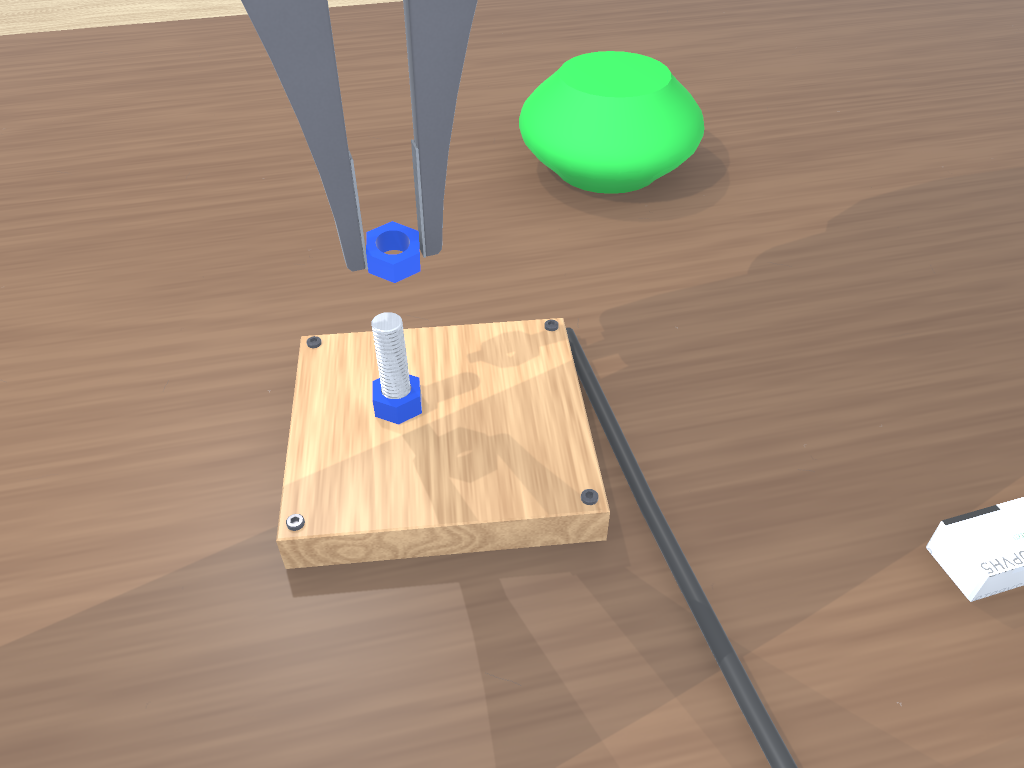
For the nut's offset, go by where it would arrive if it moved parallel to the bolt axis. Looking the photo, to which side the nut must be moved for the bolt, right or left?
Left

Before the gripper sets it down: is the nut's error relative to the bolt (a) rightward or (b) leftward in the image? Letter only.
a

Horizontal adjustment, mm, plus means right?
-4.8 mm

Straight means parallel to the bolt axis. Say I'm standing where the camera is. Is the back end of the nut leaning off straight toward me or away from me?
Toward

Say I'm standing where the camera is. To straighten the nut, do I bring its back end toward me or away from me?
Away

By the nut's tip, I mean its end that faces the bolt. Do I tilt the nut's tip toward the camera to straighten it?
Yes.

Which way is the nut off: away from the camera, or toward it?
away

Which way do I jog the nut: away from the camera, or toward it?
toward

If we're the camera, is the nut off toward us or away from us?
away from us
